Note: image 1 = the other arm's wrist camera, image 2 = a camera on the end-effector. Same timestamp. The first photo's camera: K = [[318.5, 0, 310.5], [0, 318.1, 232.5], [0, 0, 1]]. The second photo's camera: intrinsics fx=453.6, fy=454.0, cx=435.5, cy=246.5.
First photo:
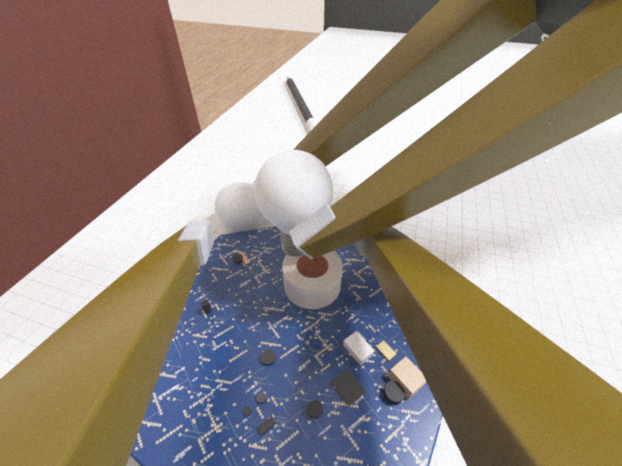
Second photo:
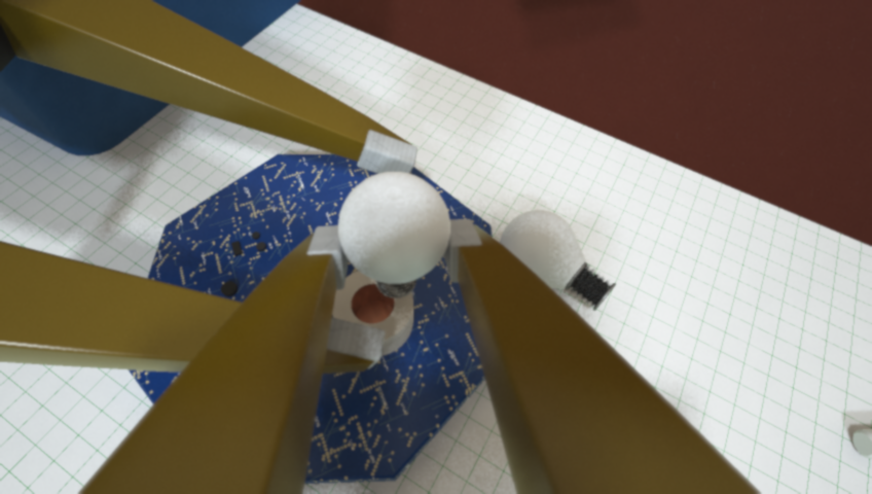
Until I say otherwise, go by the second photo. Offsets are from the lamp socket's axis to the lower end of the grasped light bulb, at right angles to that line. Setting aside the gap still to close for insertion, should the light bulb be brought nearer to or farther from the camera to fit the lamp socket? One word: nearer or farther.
nearer
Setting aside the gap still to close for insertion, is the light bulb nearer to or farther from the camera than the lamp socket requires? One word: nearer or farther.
farther
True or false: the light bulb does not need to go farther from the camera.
True
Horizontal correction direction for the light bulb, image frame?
left
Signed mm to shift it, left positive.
8.7 mm
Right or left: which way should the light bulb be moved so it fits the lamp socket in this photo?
left
